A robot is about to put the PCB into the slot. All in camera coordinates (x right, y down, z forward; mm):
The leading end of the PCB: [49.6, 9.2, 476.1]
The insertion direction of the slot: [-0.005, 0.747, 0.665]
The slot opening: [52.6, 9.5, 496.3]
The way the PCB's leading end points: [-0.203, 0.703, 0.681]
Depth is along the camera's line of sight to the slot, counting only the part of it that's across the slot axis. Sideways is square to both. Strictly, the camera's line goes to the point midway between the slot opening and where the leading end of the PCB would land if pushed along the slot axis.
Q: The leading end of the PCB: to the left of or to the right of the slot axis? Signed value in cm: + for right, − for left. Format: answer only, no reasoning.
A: -0.1

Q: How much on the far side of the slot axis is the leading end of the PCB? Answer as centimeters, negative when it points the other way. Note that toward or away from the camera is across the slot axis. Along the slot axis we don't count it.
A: -1.5

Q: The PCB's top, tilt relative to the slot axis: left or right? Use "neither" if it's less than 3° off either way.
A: right

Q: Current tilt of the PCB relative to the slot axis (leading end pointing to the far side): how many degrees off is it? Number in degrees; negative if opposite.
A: 1
